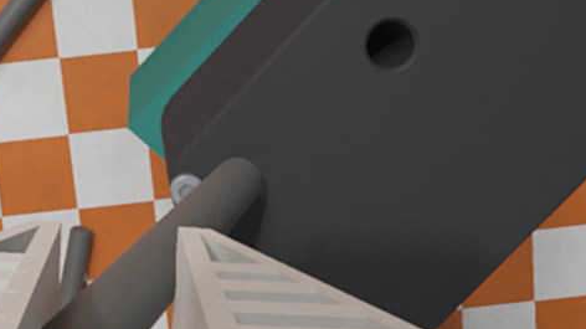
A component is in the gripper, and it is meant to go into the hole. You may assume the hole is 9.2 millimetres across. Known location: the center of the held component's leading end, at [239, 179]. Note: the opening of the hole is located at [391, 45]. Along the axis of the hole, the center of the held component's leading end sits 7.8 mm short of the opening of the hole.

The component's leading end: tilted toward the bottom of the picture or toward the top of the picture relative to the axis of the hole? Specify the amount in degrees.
0 degrees

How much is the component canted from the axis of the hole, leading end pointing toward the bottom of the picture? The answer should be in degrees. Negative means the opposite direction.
0

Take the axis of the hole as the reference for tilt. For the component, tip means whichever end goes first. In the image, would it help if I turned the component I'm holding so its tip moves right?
No

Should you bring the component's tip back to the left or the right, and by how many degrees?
The left, 21°

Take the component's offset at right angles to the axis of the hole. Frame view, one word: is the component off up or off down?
down

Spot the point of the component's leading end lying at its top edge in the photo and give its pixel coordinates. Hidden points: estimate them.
[239, 160]

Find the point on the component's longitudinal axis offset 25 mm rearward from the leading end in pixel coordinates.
[199, 222]

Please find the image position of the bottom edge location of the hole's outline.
[390, 69]

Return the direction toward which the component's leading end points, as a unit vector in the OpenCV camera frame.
[0.33, -0.14, 0.93]

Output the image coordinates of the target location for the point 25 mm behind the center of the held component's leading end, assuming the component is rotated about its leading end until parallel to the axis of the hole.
[260, 226]

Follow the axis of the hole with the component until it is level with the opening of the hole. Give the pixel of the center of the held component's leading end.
[233, 168]

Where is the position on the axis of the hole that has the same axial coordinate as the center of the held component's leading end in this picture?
[405, 50]
